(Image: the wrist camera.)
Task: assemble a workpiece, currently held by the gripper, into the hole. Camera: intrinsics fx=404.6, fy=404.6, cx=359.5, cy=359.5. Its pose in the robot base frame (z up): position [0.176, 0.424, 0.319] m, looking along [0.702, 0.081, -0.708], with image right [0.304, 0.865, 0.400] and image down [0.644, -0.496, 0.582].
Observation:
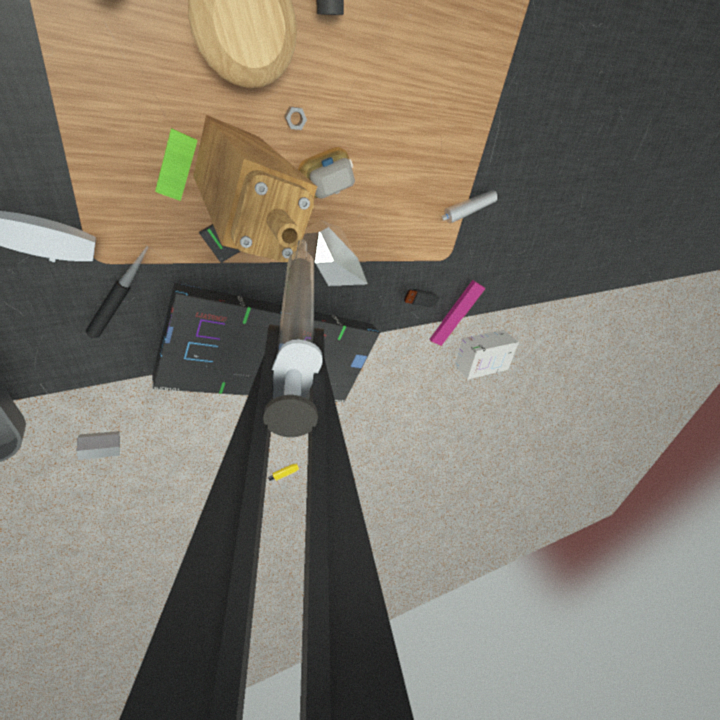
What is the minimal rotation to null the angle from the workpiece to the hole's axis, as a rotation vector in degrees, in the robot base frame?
[-17, 9, 0]

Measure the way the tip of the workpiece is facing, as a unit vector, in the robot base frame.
[0.15, 0.28, -0.95]

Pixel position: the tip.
(302, 243)

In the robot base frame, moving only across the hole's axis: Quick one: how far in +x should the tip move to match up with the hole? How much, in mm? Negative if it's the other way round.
-1

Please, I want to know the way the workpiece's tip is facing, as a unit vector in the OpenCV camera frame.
[-0.09, -0.60, 0.80]

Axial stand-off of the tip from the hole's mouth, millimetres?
9 mm

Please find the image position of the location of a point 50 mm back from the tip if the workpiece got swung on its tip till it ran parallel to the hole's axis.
(348, 301)

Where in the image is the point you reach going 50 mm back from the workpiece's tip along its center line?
(298, 301)

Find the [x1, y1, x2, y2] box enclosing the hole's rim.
[281, 227, 297, 243]

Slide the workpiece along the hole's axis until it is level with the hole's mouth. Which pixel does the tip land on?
(295, 235)

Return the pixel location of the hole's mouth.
(289, 235)
